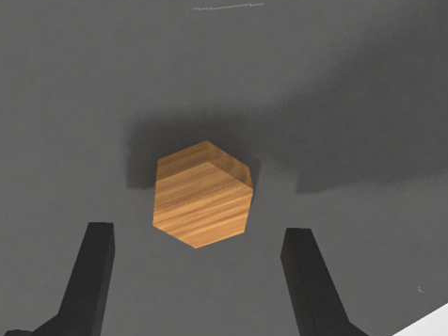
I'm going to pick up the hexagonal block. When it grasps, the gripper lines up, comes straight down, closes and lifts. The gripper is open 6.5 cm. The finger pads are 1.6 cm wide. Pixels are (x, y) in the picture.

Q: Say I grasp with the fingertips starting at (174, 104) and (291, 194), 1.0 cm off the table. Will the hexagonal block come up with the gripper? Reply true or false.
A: false
